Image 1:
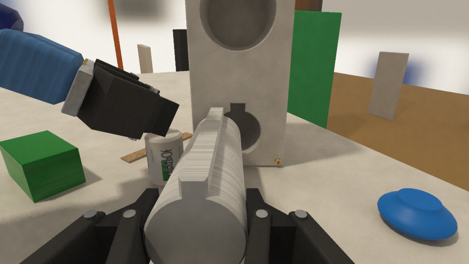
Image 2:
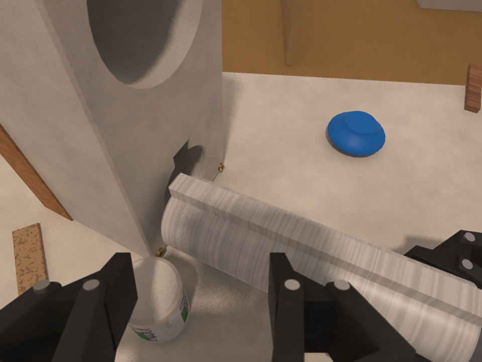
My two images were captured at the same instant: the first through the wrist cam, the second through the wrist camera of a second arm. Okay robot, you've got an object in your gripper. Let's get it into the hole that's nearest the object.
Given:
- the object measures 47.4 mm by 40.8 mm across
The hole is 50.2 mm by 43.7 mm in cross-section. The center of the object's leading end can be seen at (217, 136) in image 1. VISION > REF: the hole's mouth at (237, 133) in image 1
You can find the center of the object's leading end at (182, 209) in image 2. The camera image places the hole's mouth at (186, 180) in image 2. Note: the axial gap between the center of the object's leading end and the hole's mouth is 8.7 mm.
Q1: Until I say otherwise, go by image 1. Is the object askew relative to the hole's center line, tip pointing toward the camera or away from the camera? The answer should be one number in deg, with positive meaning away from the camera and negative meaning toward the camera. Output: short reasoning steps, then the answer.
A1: If it were straight, the object would be seen about 22° from end-on
It's seen about 17° from end-on
Its rear end leans 22 - 17 = 5° toward the camera, so its tip points away from the camera
=> 5
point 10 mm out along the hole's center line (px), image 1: (237, 137)
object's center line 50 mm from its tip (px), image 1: (213, 157)
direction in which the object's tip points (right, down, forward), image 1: [0.00, -0.27, 0.96]
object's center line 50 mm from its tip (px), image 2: (265, 245)
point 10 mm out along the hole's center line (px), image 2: (201, 187)
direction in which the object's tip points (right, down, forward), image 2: [-0.89, -0.33, 0.31]
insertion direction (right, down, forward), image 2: [-0.89, -0.39, 0.24]
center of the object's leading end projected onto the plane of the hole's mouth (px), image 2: (169, 203)
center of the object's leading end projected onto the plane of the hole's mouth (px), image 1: (218, 133)
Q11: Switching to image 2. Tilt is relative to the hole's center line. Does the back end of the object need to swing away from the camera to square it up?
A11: Yes
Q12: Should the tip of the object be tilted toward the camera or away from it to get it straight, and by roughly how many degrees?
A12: Toward the camera, 5°
